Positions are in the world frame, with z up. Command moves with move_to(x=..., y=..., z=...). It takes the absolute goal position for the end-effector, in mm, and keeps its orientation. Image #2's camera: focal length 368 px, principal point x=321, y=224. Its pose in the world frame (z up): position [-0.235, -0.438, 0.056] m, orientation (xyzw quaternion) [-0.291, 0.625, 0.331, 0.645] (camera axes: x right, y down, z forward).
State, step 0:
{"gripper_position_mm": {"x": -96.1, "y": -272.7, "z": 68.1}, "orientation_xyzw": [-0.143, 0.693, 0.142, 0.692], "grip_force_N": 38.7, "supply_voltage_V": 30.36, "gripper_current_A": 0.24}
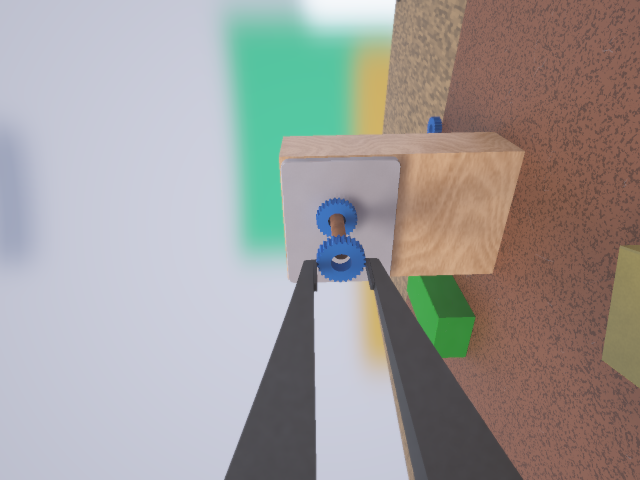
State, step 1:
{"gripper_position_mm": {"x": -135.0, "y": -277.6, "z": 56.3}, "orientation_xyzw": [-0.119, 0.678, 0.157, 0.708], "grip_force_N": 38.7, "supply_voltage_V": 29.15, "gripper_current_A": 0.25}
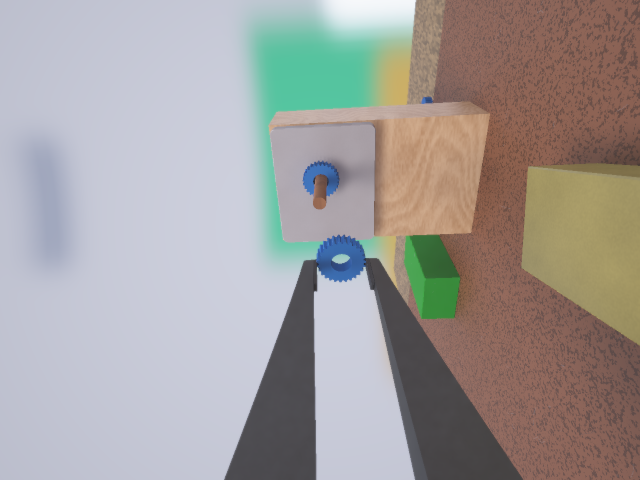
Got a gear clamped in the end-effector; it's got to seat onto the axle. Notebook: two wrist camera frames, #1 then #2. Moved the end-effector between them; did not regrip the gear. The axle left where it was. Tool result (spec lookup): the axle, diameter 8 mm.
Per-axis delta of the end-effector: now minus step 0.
{"x": -38.9, "y": -4.9, "z": -11.8}

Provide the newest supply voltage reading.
29.15 V
